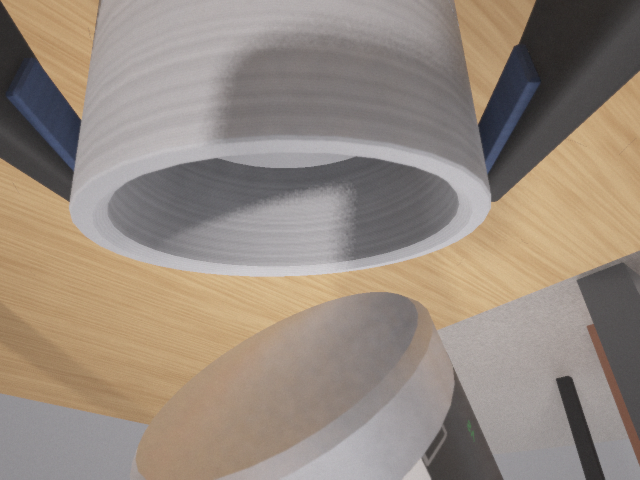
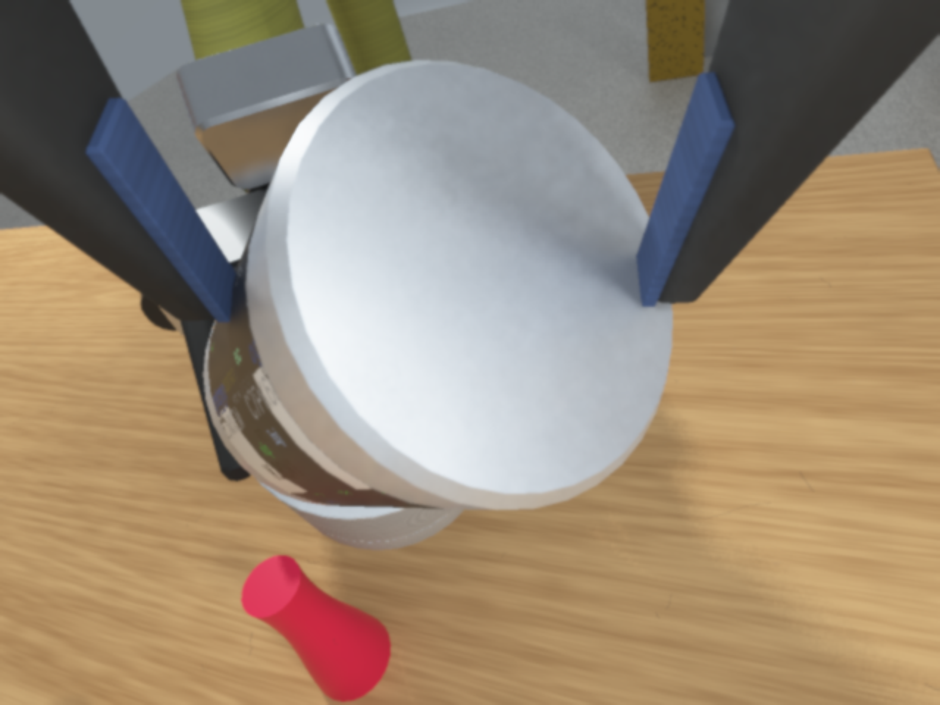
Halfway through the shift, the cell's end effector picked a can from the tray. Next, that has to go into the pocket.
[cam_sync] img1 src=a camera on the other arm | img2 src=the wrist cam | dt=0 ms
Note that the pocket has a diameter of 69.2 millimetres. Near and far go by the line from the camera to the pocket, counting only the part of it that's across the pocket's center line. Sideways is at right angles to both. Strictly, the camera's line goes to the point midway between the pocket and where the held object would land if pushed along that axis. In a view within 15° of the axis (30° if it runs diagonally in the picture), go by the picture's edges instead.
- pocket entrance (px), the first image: (290, 238)
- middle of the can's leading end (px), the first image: (280, 362)
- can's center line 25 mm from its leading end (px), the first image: (329, 460)
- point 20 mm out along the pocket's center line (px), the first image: (292, 335)
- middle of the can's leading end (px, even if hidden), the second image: (341, 375)
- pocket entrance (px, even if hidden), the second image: (362, 386)
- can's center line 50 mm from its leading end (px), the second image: (419, 326)
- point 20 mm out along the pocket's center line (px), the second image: (349, 356)
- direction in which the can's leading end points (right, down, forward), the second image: [-0.48, 0.22, 0.85]
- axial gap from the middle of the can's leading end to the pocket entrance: 25.1 mm
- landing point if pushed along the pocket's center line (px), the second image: (358, 412)
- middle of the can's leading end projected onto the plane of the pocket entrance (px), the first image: (277, 249)
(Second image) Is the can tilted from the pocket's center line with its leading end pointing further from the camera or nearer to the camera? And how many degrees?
further, 25.5°
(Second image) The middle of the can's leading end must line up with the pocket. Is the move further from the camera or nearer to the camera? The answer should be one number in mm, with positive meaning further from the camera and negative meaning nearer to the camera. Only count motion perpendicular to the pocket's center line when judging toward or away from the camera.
7.3
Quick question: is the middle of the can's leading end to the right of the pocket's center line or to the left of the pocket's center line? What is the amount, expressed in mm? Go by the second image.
left, 4.0 mm
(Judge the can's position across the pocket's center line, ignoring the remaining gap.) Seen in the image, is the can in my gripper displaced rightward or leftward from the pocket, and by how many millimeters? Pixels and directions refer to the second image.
Leftward, 4.0 mm
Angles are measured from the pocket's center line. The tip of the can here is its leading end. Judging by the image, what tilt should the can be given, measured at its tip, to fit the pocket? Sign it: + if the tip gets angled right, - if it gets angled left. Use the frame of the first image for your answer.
24.3°
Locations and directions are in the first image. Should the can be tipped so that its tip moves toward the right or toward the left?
Its tip should move toward the right.
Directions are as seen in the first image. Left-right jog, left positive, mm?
-2.7 mm
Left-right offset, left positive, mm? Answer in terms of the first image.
2.7 mm
